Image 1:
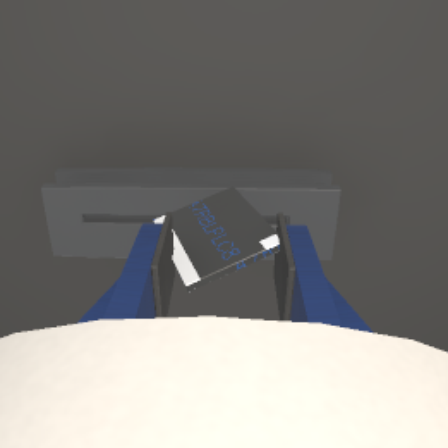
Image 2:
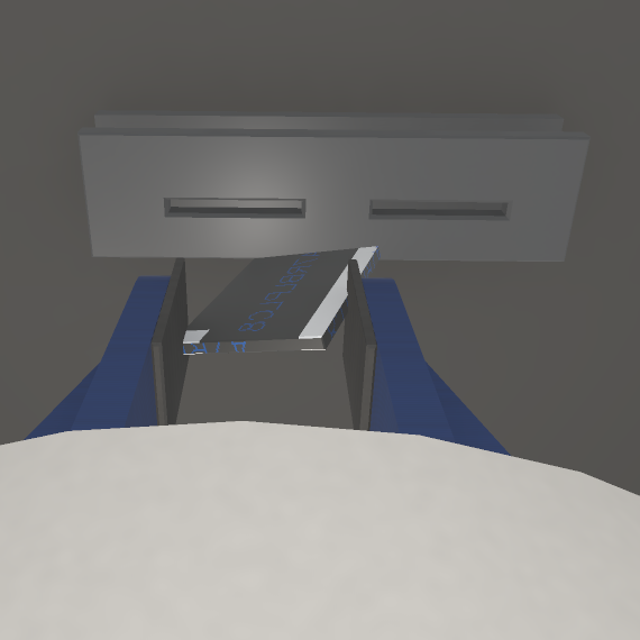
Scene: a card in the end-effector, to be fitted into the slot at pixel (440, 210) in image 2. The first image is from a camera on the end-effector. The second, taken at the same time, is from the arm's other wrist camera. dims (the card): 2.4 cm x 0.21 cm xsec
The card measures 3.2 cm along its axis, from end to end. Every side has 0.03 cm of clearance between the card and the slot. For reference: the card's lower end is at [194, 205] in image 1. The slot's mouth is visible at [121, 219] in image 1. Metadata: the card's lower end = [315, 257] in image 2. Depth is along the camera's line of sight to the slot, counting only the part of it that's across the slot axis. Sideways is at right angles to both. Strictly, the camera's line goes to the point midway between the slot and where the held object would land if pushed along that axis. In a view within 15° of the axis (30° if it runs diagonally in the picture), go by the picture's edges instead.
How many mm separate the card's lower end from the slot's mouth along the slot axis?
5.2 mm

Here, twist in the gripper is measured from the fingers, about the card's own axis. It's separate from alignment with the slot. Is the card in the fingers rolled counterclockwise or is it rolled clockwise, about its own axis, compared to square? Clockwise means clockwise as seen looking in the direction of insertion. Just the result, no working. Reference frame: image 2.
Counterclockwise

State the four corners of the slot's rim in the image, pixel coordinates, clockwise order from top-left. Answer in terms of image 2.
[373, 202], [509, 203], [506, 217], [372, 216]

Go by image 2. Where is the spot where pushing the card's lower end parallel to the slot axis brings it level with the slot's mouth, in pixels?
[313, 245]

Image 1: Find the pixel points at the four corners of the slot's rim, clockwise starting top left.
[81, 215], [160, 216], [161, 224], [83, 223]

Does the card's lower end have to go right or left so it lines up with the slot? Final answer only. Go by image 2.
Right

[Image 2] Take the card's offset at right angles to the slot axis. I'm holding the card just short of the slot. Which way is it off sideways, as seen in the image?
Left.

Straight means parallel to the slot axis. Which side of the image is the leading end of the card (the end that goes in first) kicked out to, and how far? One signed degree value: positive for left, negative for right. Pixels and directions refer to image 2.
-19°

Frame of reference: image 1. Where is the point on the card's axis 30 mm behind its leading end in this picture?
[234, 261]

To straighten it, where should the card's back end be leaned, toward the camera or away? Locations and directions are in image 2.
It should be leaned away from the camera.

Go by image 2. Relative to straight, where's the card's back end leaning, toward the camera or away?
It's leaning toward the camera.

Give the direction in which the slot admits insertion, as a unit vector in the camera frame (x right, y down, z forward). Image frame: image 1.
[0.01, -0.44, 0.90]

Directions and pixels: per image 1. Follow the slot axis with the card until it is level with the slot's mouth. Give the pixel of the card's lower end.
[195, 198]

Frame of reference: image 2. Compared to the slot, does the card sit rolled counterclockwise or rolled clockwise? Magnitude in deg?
Counterclockwise, 16 degrees

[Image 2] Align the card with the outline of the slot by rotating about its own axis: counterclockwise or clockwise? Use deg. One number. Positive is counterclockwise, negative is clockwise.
-16

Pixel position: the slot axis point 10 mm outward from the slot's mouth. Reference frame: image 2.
[452, 231]

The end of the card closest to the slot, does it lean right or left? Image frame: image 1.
It leans left.
